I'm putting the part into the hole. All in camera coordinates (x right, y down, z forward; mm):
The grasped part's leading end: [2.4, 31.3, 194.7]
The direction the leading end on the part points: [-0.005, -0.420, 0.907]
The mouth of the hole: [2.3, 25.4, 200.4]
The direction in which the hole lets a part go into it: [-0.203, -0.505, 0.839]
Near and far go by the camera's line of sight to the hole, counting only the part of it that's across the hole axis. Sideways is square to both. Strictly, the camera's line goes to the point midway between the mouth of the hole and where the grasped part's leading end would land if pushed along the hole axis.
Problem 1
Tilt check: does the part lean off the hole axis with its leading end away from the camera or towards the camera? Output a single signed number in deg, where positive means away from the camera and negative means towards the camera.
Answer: 9.0
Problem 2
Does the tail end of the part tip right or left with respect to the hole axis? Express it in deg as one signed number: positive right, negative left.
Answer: -9.4
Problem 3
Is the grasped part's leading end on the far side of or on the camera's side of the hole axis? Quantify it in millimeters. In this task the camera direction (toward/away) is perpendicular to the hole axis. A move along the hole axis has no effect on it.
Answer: Far side, 1.7 mm
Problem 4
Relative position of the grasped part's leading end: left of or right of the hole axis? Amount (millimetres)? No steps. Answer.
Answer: Left, 2.0 mm
